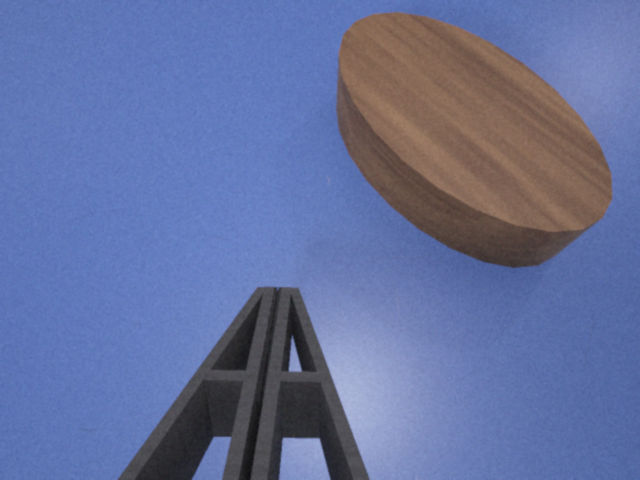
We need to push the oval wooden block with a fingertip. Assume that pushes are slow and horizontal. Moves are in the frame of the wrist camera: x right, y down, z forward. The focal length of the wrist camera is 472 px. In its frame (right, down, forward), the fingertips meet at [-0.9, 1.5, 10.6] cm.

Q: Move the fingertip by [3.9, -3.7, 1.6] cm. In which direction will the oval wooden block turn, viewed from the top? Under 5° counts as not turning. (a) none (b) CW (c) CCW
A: a

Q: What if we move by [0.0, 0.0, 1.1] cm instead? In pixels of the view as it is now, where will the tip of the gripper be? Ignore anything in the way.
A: [282, 301]
